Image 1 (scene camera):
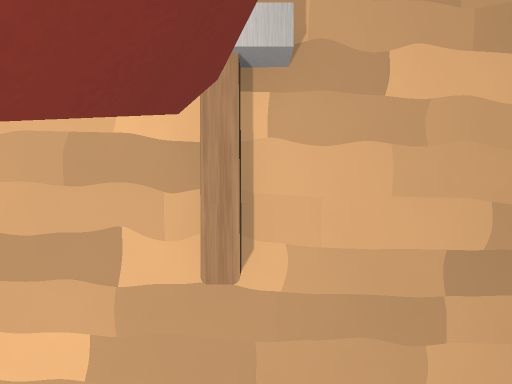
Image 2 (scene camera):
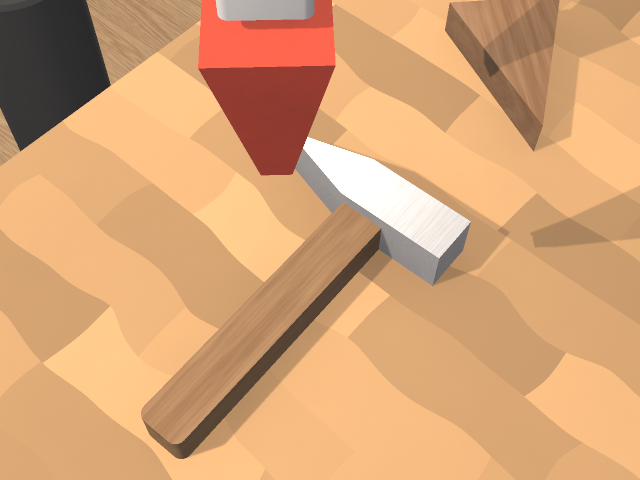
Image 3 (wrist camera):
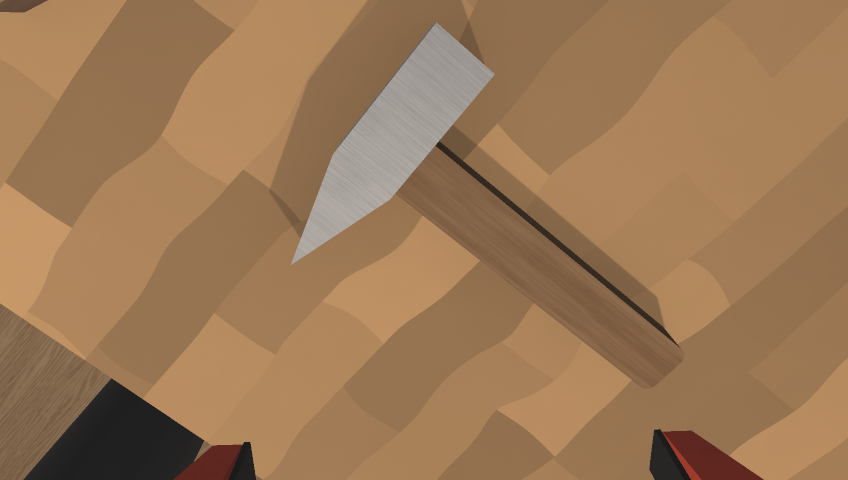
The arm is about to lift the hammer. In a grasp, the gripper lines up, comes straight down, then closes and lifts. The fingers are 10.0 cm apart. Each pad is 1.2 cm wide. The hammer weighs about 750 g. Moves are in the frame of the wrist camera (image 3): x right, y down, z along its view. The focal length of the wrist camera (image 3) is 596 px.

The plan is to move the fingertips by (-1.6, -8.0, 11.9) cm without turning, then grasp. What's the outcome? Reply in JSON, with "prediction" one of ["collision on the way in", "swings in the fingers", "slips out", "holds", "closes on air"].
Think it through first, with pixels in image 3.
Open fingertips: (295, 187) and (516, 180)
Their height above the table: 1.5 cm
Way in: clear.
The fingers overlap it by 1.5 cm from their tips.
They meet a corner or a slope.
That's too steep for friction to hold.
Answer: {"prediction": "slips out"}
